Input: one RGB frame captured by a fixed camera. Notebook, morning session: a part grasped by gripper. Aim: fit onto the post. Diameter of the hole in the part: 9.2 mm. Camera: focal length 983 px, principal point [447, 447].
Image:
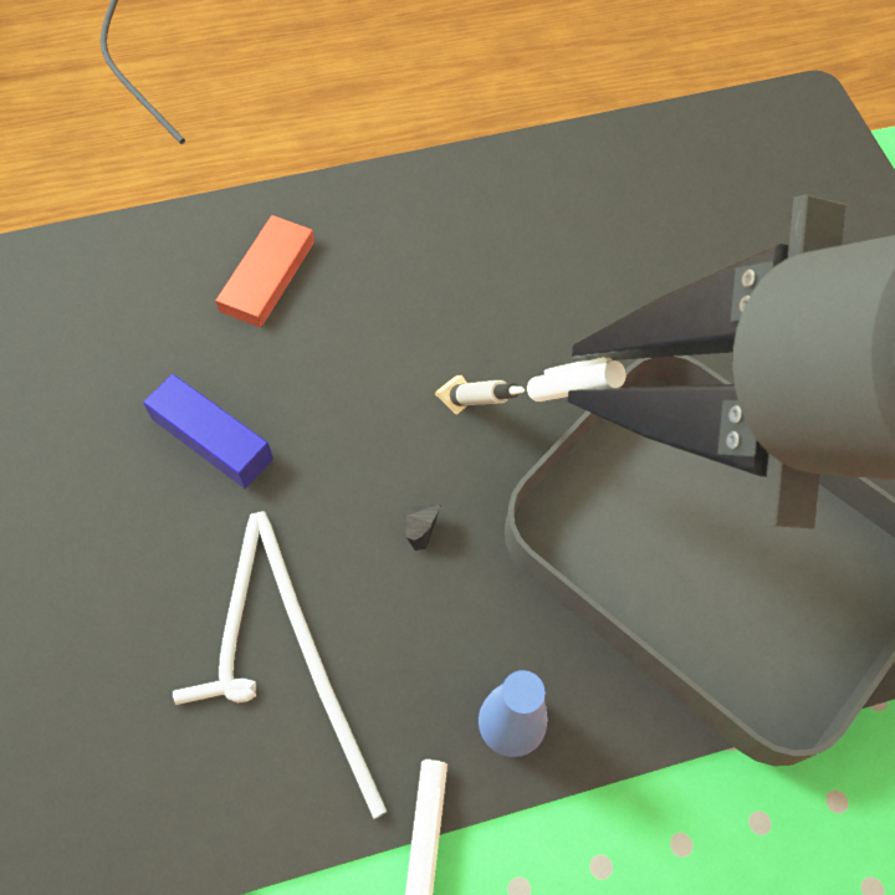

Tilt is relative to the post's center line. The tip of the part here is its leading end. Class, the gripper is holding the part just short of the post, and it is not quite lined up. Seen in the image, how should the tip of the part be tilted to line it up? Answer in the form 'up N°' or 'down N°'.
up 4°
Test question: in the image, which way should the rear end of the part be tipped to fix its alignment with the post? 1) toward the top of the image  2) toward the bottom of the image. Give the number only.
2
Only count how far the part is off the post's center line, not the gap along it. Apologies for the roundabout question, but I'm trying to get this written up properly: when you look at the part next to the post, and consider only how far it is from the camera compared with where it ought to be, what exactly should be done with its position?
Move it closer to the camera
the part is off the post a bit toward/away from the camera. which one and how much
away, 2 mm
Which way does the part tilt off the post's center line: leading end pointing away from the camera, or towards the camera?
towards
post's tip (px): [522, 390]
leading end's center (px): [537, 389]
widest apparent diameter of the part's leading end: 25 px
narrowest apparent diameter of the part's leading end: 20 px
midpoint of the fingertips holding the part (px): [583, 375]
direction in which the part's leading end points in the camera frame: [-0.48, 0.06, 0.88]
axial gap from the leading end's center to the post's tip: 11 mm
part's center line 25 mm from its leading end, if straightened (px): [565, 387]
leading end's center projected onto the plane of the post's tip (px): [526, 390]
